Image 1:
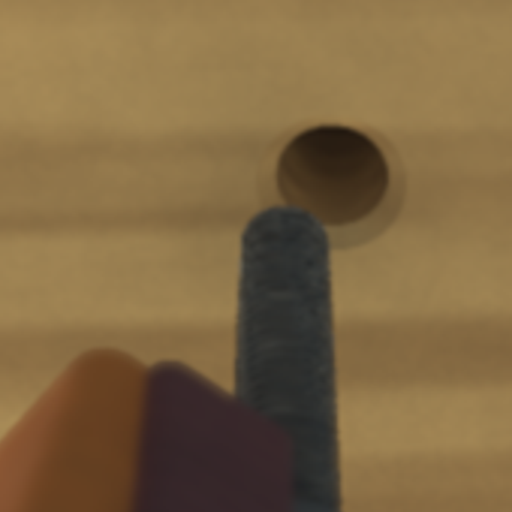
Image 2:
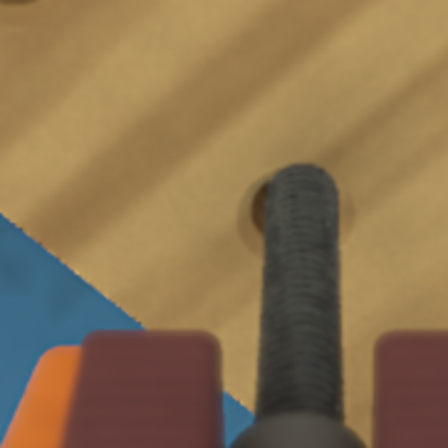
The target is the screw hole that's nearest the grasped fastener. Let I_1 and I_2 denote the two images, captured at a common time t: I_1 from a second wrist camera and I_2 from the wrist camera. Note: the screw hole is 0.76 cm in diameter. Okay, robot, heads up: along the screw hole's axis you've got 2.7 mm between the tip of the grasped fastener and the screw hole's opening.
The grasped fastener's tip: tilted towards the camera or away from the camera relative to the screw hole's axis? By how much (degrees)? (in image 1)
Towards, 2°
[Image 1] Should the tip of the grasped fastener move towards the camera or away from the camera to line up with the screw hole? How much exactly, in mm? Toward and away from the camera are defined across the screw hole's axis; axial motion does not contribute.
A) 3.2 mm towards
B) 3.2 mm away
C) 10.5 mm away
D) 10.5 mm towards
A
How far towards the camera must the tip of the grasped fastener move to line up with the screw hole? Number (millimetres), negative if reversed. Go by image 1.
3.2
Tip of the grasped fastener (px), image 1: (284, 242)
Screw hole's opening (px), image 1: (331, 184)
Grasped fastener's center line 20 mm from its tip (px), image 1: (285, 421)
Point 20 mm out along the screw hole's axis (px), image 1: (320, 339)
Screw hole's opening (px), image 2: (296, 217)
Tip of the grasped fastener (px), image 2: (302, 191)
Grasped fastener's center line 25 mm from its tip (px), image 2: (299, 389)
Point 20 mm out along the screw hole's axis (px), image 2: (312, 367)
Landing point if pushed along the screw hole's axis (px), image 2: (300, 174)
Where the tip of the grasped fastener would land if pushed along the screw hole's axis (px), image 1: (286, 223)
